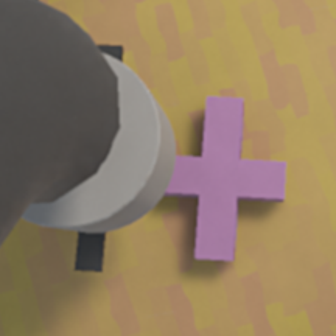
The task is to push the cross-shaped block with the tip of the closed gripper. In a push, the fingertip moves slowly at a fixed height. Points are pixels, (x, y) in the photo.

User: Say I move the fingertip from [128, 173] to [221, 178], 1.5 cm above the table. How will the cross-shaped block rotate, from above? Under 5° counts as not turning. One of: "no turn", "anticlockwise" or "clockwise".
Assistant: no turn

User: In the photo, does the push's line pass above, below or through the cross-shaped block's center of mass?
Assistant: Through it

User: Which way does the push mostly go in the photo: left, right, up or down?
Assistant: right
